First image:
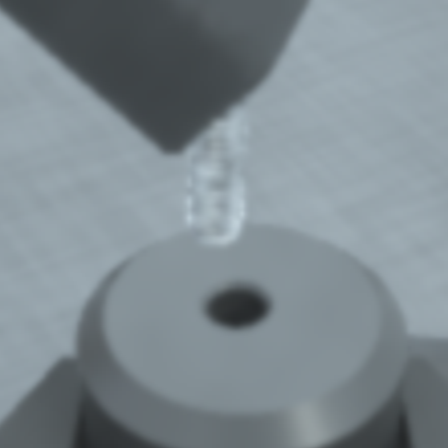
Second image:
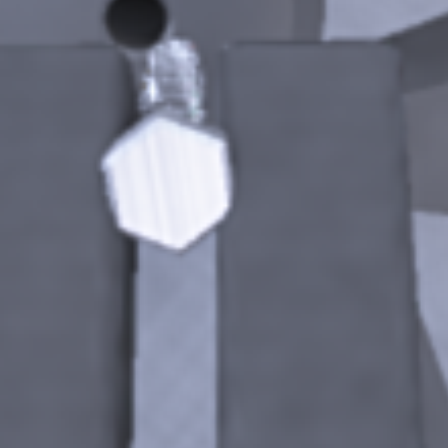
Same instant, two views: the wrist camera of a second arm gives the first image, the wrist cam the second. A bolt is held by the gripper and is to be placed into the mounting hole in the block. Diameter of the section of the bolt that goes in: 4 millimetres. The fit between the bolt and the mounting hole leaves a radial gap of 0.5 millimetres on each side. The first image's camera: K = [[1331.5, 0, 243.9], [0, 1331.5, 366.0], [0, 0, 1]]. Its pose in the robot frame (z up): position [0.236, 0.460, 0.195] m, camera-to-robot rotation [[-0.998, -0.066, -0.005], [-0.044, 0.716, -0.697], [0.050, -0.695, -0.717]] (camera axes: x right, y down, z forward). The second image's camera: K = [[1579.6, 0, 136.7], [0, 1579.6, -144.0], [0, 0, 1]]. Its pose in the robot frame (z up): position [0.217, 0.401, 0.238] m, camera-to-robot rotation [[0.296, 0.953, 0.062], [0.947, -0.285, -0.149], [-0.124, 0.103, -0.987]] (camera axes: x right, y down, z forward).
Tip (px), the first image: (214, 227)
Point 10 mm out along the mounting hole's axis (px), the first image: (235, 209)
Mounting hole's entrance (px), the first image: (236, 304)

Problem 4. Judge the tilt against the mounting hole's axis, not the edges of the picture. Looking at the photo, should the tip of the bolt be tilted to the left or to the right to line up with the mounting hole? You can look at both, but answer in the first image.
To the right.
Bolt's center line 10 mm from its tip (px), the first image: (219, 125)
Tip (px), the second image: (174, 66)
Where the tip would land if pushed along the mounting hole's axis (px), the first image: (216, 334)
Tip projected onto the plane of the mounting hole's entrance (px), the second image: (187, 25)

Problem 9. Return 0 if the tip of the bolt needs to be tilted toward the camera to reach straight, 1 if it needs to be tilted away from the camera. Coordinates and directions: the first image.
0

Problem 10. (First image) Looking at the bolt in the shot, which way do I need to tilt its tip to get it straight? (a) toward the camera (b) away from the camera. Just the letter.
a
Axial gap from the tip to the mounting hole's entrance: 11.2 mm

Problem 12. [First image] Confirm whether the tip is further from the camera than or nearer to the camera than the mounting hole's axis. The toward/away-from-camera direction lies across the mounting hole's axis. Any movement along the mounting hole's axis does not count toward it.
Nearer

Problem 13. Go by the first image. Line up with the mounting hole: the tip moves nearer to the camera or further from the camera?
Further
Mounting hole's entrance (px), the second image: (135, 21)

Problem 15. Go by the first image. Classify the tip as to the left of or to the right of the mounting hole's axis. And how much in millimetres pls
1.6 mm left

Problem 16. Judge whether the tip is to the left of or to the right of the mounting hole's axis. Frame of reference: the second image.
Right

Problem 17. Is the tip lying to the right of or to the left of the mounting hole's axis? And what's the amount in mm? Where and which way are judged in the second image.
3.8 mm right

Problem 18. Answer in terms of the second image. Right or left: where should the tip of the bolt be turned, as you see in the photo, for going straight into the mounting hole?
right

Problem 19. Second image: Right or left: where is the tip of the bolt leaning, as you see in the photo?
left
